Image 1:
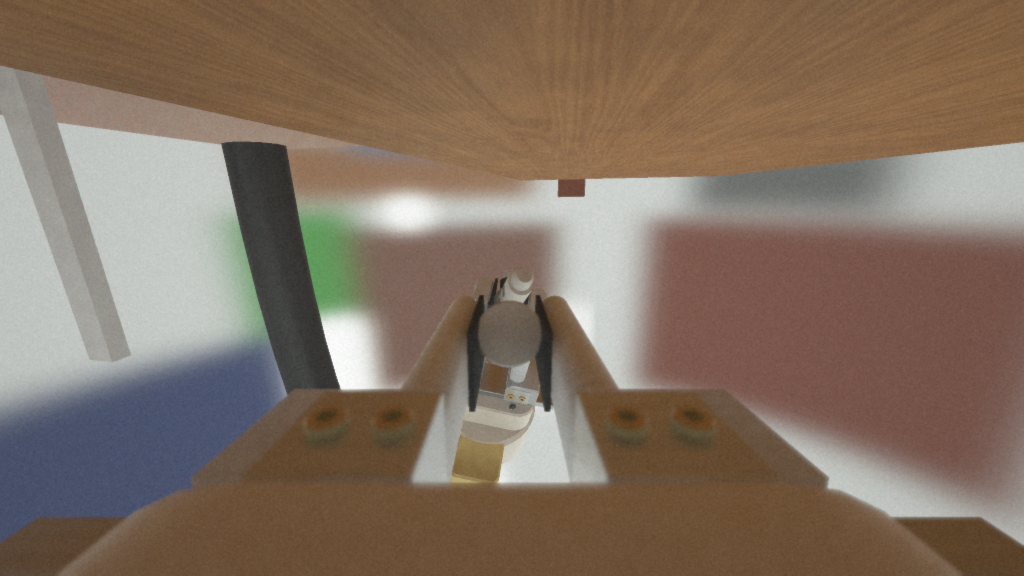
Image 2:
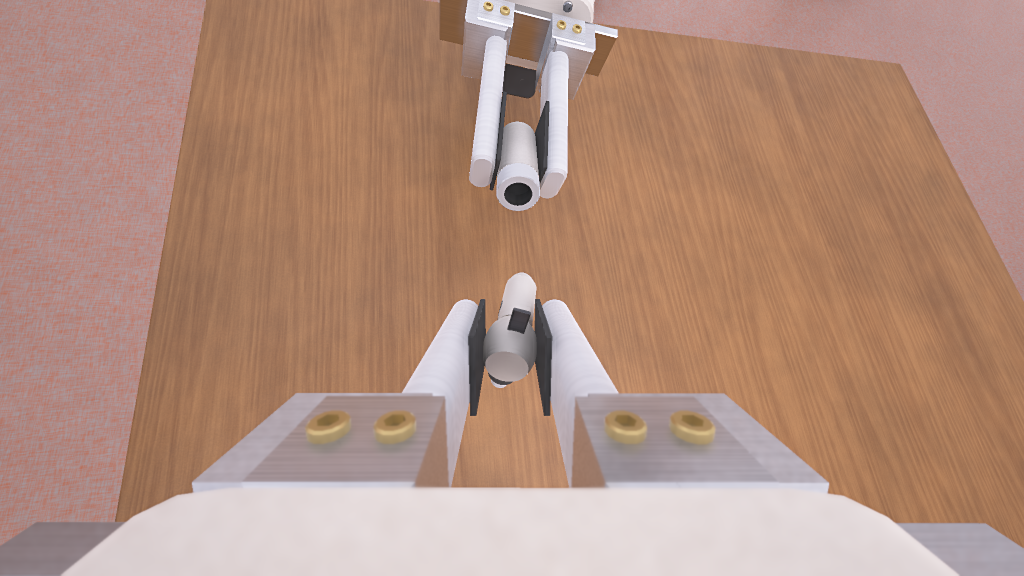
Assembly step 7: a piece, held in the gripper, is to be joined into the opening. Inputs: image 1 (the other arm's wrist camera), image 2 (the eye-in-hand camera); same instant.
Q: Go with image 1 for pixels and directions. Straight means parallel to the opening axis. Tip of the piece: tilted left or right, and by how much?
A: Right by 11°
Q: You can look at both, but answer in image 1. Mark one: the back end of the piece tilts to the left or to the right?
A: left
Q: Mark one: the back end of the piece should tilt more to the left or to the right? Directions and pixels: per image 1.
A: right
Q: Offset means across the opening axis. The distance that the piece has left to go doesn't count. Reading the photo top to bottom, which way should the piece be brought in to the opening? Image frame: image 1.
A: Toward the bottom
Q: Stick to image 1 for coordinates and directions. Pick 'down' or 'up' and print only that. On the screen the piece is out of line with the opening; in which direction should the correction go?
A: down
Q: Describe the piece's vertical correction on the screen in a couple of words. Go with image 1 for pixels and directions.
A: Move it down
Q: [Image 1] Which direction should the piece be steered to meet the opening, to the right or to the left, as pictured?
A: It should be steered to the left.
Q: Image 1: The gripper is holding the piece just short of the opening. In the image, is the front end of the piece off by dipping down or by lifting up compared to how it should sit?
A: up
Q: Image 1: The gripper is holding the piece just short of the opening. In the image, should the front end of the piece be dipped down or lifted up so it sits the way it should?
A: down
